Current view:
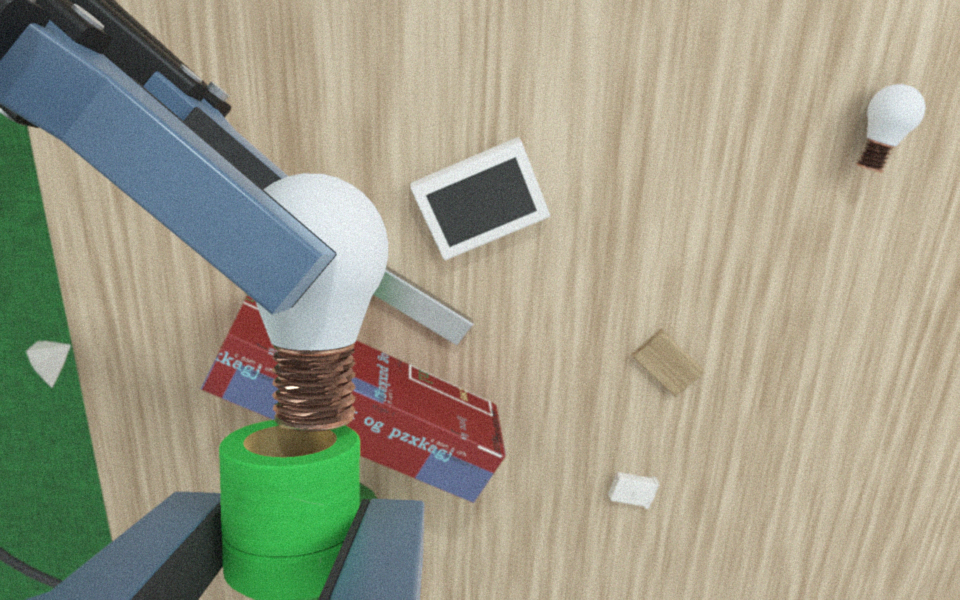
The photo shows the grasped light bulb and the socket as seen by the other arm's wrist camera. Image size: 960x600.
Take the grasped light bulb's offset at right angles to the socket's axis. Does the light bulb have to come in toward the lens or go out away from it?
in

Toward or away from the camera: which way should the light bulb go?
Toward the camera

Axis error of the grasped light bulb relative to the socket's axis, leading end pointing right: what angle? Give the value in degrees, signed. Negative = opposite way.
0.0
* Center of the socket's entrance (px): (290, 439)
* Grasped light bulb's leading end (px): (314, 419)
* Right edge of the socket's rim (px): (336, 437)
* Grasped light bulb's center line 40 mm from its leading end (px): (312, 184)
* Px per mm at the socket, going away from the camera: 2.1
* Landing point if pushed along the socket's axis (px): (314, 434)
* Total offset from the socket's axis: 4.4 mm
